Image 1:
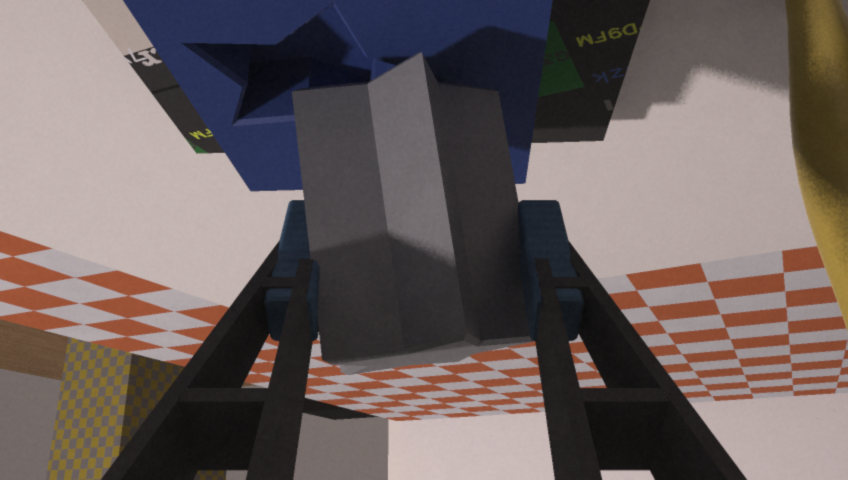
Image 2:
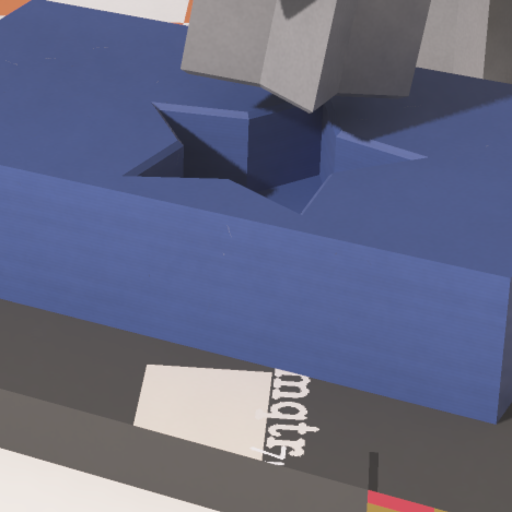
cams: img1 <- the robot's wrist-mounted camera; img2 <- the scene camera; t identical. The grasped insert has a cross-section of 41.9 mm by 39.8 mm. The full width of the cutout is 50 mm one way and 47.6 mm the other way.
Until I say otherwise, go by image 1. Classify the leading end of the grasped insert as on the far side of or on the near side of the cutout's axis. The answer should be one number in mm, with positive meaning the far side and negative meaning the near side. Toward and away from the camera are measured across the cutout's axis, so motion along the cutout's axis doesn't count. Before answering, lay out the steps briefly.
Image 1: leading end at x=390, y=102, cutout at x=314, y=84
Image 2: leading end at x=287, y=75, cutout at x=265, y=146
Let g be the gap along the axis, d the offset away from image 1's camera, and s the offset to the right in image 1
s ≈ 15.7 mm
In image 1 it looks 2.3 mm out along the axis: 0.85 g + 0.52 d - 0.03 s = 2.3
In image 2 it looks 3.4 mm across the axis (right is positive): 0.84 d + 0.54 s = 3.4
Solving: g = 7.0 mm, d = -6.0 mm
Answer: -6.0

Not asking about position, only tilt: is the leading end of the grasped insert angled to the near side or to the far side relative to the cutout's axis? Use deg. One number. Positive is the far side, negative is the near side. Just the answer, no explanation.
-5

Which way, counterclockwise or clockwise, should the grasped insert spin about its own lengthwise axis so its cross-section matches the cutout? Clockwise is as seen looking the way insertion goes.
Counterclockwise

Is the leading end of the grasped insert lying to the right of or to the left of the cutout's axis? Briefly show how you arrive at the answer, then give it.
Leading end at x=390, y=102, cutout at x=314, y=84
Gap along the axis ≈ 6.9 mm
Pushed straight in, it lands at x=390, y=73
Its miss has a component of 75.6 px right
Scale that way ≈ 4.82 px/mm
Offset = 75.6 / 4.82 = 15.7 mm
Answer: Right

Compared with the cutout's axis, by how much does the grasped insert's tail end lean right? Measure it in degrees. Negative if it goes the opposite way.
9

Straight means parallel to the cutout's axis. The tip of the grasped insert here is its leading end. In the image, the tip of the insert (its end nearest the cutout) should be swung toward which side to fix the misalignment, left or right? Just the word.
right

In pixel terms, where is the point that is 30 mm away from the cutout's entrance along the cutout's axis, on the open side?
x=307, y=216

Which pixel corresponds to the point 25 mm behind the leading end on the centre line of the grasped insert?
x=407, y=219

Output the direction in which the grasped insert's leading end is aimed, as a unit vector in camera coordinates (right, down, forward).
[-0.14, -0.96, 0.24]

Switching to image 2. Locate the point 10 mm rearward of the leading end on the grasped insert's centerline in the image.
x=298, y=22

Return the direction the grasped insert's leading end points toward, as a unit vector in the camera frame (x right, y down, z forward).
[-0.15, 0.91, 0.39]

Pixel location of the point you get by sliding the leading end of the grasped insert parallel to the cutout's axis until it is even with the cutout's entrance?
x=285, y=110

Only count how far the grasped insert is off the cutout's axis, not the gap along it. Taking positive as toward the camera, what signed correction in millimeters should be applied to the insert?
+16.5 mm

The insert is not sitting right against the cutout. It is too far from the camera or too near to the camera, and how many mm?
Too far from the camera, by 16.5 mm.
